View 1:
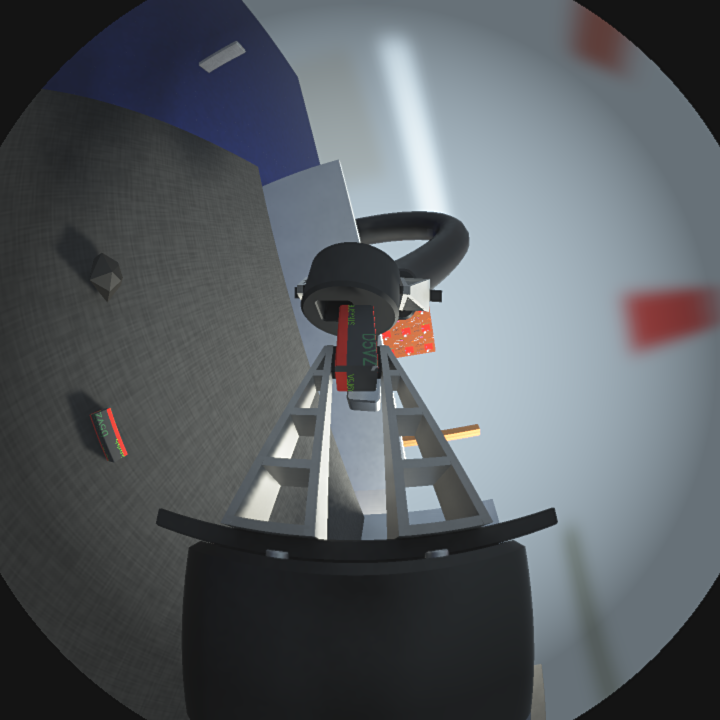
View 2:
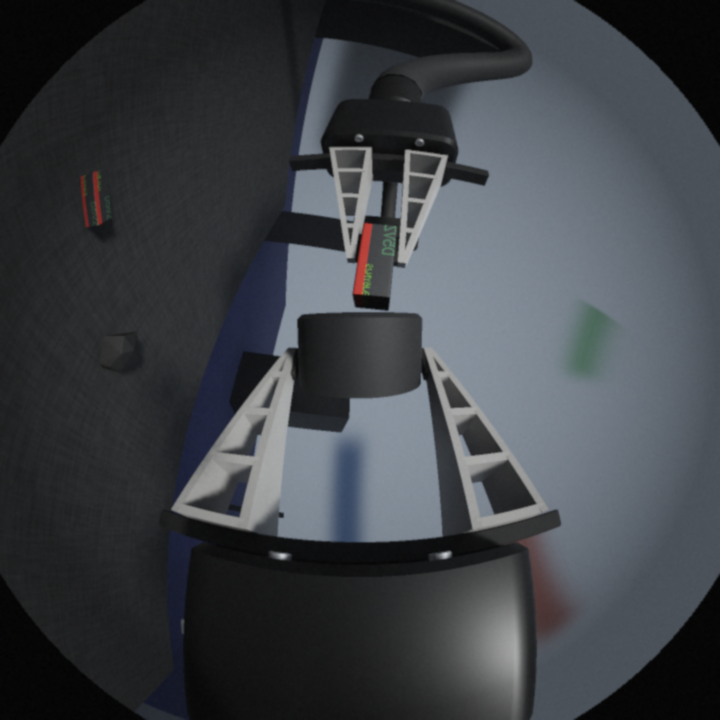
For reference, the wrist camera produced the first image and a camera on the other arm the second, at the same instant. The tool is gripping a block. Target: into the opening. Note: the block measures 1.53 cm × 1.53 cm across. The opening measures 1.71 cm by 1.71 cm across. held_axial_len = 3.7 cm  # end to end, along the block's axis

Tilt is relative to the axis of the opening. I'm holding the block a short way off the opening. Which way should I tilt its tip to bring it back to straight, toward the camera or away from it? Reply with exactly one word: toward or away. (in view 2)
away
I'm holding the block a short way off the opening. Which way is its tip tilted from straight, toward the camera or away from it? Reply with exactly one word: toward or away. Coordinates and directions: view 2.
toward
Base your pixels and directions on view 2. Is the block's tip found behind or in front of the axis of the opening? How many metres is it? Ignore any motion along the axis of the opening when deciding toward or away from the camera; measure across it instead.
behind, 0.002 m
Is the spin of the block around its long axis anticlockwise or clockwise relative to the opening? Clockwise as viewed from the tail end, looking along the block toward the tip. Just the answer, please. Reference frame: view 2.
clockwise
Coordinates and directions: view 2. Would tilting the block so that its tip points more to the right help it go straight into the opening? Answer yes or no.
yes
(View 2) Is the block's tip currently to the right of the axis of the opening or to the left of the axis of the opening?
right
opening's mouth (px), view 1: (336, 311)
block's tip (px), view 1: (356, 318)
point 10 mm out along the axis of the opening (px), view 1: (333, 329)
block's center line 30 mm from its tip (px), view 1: (356, 366)
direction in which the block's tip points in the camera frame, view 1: [-0.01, -0.73, 0.69]
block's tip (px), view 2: (371, 302)
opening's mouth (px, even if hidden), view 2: (345, 314)
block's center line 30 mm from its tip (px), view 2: (378, 245)
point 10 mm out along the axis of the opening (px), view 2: (345, 290)
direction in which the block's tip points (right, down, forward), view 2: [-0.13, 0.98, -0.18]
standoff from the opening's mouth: 0.005 m
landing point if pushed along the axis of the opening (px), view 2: (371, 314)
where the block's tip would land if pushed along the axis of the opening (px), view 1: (357, 310)
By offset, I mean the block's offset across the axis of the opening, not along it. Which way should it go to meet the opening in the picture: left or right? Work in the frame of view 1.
Left
